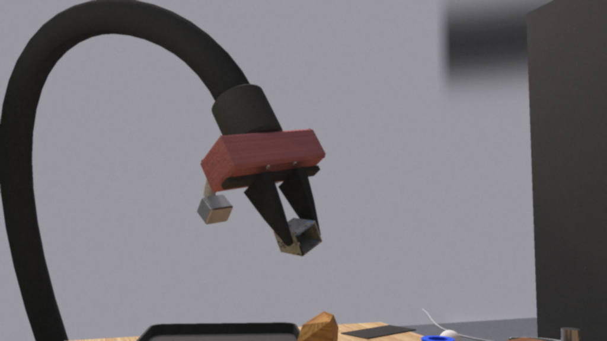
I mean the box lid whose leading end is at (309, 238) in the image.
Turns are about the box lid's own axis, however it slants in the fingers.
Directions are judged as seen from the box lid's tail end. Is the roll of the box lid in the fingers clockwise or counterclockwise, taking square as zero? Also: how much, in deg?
clockwise, 20°

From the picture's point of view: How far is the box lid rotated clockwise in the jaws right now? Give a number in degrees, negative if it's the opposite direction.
-20
